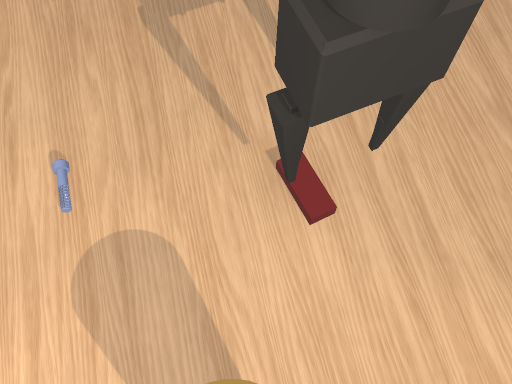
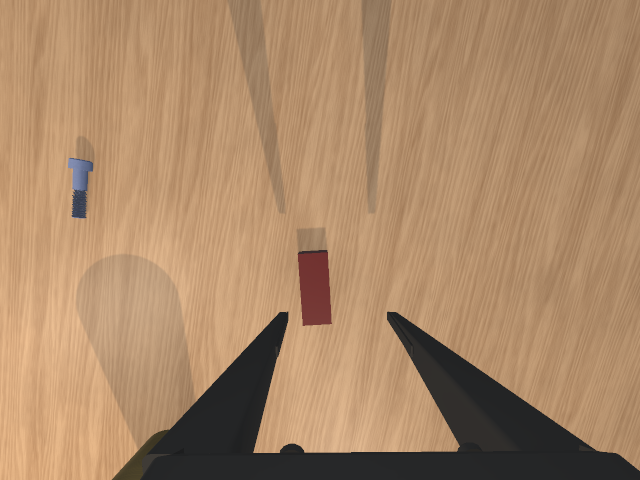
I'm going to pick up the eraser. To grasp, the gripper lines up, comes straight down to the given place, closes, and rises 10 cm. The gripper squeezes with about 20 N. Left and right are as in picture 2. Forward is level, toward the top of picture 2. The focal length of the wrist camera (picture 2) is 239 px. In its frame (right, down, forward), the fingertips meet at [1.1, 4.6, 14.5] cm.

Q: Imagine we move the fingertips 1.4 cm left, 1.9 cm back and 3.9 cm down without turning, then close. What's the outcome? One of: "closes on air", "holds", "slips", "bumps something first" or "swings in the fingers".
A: holds

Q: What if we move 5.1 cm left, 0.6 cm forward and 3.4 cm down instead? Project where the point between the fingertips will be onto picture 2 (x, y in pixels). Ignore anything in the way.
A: [265, 287]
